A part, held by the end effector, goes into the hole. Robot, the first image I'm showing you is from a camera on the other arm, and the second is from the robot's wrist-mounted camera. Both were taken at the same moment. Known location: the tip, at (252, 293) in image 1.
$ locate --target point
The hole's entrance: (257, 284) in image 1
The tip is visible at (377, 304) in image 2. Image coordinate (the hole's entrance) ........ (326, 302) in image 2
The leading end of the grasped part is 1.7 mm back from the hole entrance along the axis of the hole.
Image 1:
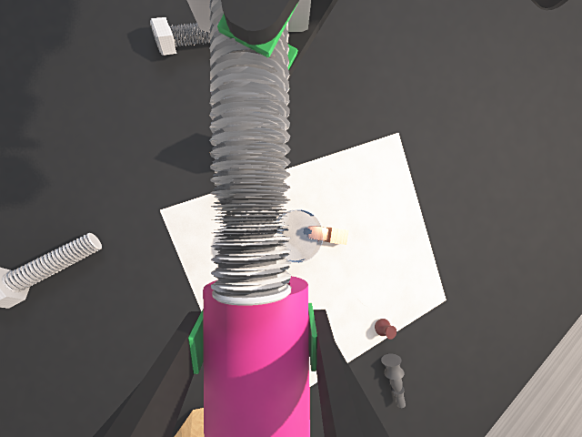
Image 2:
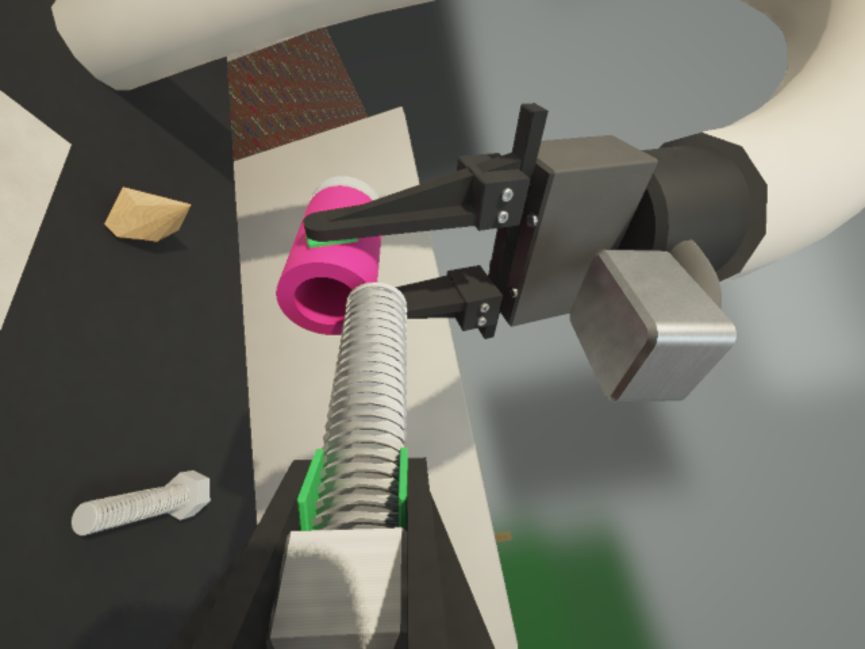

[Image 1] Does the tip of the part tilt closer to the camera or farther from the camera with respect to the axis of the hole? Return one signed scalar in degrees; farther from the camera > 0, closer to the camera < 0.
0
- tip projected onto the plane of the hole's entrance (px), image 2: (377, 300)
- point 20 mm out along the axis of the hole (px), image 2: (316, 346)
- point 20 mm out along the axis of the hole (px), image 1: (256, 220)
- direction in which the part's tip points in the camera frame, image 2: [-0.05, -0.70, 0.71]
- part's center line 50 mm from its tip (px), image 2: (365, 443)

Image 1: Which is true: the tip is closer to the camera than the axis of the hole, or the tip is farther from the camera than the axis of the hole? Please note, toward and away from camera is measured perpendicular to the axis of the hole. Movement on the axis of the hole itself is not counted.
closer

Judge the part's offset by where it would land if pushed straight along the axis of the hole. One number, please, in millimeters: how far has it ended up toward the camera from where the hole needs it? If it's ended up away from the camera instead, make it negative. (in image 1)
+16.8 mm

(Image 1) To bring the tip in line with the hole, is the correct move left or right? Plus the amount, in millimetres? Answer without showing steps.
right, 1.3 mm
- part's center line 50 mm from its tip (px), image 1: (250, 94)
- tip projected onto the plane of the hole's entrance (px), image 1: (252, 300)
